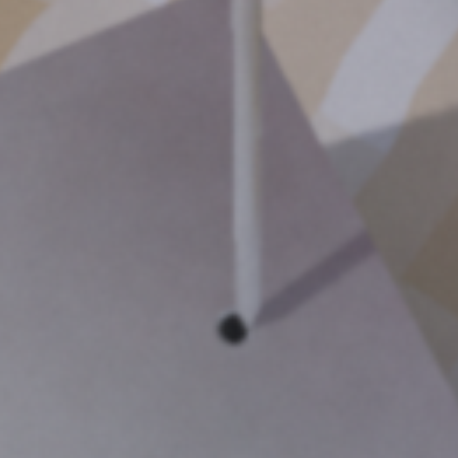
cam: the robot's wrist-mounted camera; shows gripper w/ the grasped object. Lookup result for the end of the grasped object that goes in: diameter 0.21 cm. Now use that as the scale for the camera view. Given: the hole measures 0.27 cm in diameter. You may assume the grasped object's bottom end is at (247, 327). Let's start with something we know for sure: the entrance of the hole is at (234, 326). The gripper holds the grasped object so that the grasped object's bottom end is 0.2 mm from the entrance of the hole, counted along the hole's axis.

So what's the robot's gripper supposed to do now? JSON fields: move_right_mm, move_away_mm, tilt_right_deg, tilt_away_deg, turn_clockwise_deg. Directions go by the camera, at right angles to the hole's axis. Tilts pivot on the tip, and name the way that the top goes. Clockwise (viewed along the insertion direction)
{"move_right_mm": -1.2, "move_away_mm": 0.1, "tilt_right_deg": 2, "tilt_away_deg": -22, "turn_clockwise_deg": 0}
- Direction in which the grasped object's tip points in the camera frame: [0.00, 0.60, 0.80]
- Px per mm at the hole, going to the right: 11.6
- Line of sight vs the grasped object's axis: 40 deg
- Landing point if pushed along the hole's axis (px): (247, 328)
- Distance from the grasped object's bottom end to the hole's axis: 1 mm
